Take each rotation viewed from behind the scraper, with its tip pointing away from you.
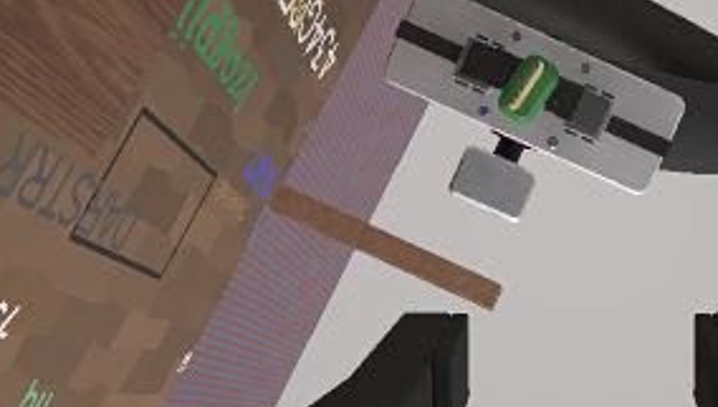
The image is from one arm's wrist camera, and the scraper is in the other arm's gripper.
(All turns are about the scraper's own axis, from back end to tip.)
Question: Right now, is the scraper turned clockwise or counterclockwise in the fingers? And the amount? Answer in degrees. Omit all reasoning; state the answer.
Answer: Counterclockwise, 10 degrees
